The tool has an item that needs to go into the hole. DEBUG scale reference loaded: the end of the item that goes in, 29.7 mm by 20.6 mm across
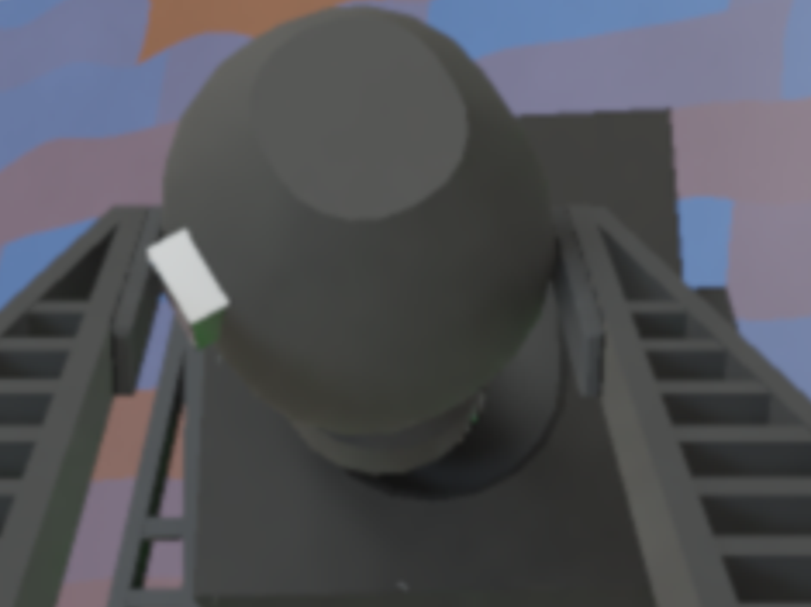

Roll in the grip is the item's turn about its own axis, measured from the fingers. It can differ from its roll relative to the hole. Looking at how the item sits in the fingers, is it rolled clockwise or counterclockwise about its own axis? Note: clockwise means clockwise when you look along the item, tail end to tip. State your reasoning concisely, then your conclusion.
Across its tip, its midline runs from (271, 384) to (442, 287)
Square in the fingers, that would run from (258, 335) to (457, 335)
So it's rolled about 31° counterclockwise
Final answer: counterclockwise
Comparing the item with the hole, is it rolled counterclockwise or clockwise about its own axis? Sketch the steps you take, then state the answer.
Across its tip, its midline runs from (271, 384) to (442, 287)
Matched to the hole, that would run from (258, 335) to (457, 335)
So it's rolled about 31° counterclockwise
Final answer: counterclockwise
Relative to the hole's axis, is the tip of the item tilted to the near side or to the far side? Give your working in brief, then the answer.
Tip at (358, 335)
50 mm back along its center line: (358, 124)
If it were straight, that would be at (282, 86)
The difference has a component of 52.5 px to the near side
At about 11.75 px/mm, that's 52.5 / 11.75 = 4.5 mm
Its tail end leans asin(4.5 / 50) = 5° that way, so its tip points to the far side
Final answer: far side
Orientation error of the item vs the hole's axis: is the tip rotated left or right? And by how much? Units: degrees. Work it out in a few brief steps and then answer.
Tip at (358, 335)
50 mm back along its center line: (358, 124)
If it were straight, that would be at (282, 86)
The difference has a component of 64.7 px right
At about 13.53 px/mm, that's 64.7 / 13.53 = 4.8 mm
Its tail end leans asin(4.8 / 50) = 6° that way, so its tip points left
Final answer: left, 6°
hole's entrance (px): (433, 326)
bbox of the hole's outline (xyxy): [309, 176, 558, 489]
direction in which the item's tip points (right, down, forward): [-0.02, 0.38, 0.93]
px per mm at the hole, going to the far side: 9.3
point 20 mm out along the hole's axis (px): (416, 243)
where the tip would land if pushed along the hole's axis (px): (361, 345)
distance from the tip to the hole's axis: 7.4 mm
